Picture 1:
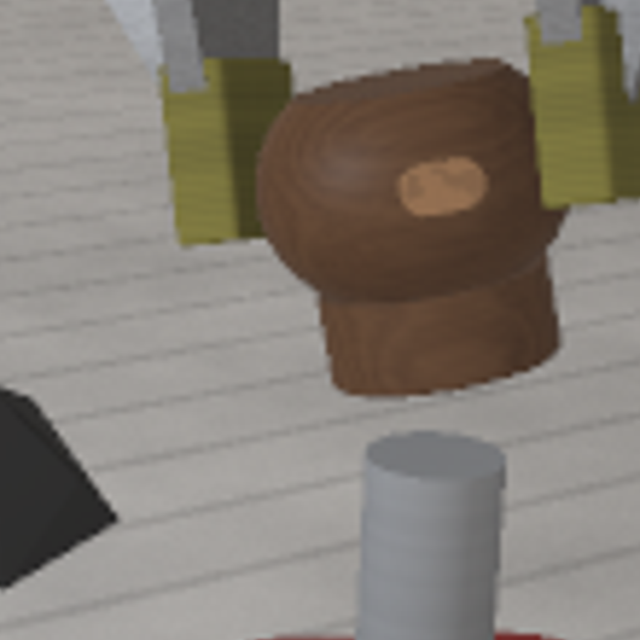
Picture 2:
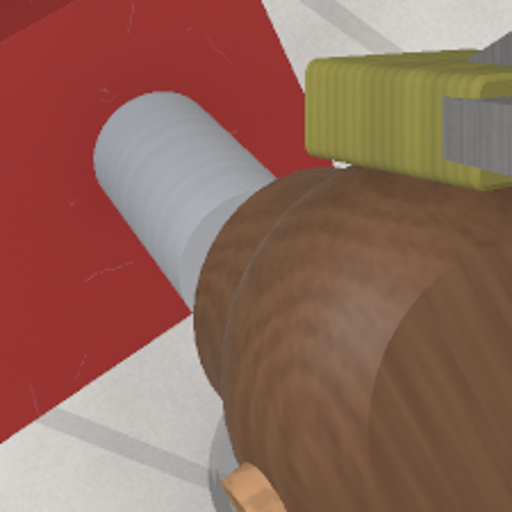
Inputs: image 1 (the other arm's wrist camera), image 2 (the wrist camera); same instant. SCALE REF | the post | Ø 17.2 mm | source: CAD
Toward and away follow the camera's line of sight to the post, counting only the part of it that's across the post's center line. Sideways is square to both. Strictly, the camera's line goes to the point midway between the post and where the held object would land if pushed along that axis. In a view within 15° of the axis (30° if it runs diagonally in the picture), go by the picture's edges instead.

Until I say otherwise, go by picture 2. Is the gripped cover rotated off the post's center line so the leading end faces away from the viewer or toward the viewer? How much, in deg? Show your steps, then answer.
If it were straight, the gripped cover would be seen about 39° from end-on
It's seen about 30° from end-on
Its back end leans 39 - 30 = 9° toward the viewer, so its leading end points away from the viewer
So: 9 degrees away
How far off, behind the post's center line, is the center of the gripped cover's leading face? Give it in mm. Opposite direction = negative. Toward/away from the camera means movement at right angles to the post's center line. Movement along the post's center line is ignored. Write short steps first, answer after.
Picture 2: leading end at (316, 298), post at (251, 260)
Picture 1: leading end at (447, 364), post at (435, 455)
Let g be the gap along the axis, d the offset away from picture 2's camera, and s the offset to the right in picture 2
s ≈ 2.4 mm
In picture 2 it looks 7.7 mm out along the axis: 0.59 g + 0.81 d - 0.01 s = 7.7
In picture 1 it looks 11.0 mm out along the axis: 0.94 g + 0.14 d + 0.31 s = 11.0
Solving: g = 10.6 mm, d = 1.8 mm
So: 1.8
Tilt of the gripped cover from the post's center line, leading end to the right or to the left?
left
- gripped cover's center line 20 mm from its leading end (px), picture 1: (419, 202)
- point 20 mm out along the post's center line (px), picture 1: (445, 296)
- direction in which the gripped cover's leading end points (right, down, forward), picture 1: [0.17, 0.96, 0.24]
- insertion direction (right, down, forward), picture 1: [-0.05, 0.95, 0.32]
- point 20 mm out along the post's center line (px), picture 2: (330, 349)
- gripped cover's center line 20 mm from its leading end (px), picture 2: (413, 351)
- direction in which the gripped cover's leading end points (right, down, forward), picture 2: [-0.48, 0.00, 0.88]
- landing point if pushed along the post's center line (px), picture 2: (276, 254)
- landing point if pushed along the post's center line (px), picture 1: (442, 447)
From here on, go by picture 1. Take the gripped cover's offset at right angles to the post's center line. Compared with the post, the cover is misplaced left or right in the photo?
Right
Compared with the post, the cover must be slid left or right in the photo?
Left
